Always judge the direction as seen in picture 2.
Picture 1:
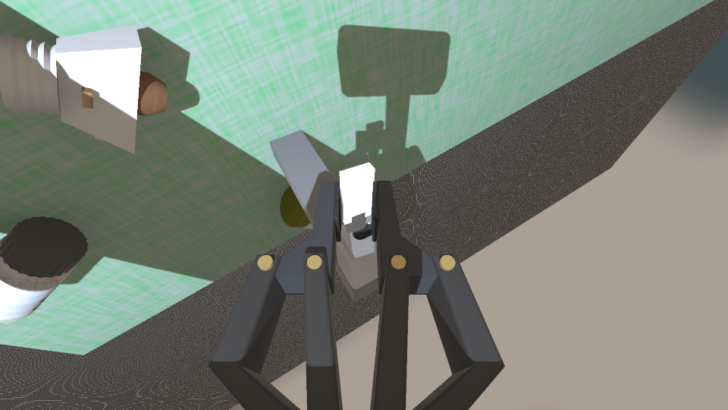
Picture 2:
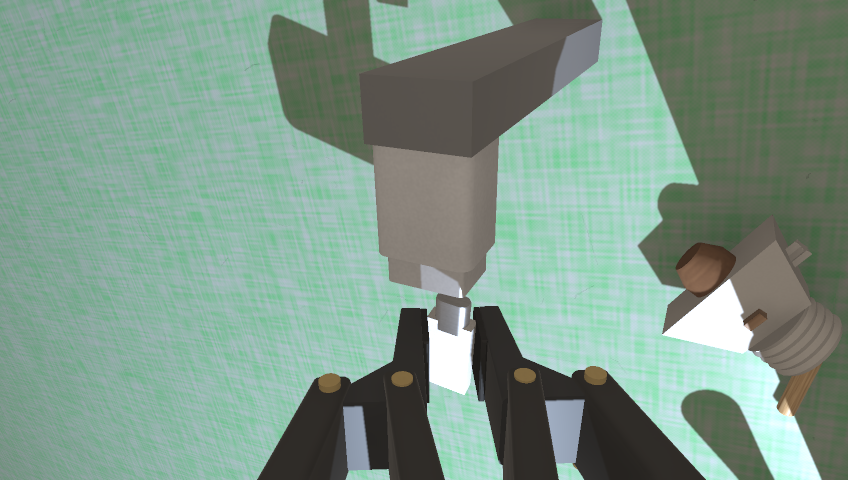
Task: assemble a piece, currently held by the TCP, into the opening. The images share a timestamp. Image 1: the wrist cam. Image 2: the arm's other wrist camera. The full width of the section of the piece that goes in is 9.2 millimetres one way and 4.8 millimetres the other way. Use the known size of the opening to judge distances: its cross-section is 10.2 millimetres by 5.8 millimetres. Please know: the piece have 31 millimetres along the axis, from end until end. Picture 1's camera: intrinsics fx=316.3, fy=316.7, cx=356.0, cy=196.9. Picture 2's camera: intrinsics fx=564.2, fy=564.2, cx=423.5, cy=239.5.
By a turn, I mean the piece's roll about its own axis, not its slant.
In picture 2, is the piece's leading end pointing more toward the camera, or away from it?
toward
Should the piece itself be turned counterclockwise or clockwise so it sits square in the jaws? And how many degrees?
28° counterclockwise
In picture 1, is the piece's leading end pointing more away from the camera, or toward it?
away
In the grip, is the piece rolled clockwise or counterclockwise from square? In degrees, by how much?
28° clockwise
